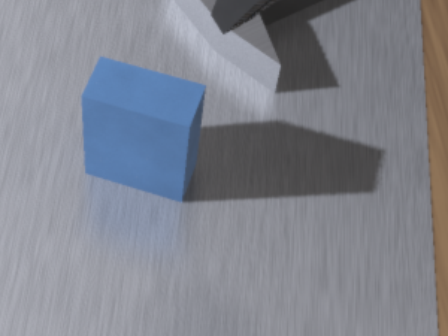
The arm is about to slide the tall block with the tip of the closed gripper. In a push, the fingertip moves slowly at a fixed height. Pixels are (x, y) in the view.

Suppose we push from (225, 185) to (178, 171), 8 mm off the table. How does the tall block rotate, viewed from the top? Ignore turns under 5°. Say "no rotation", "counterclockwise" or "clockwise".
no rotation
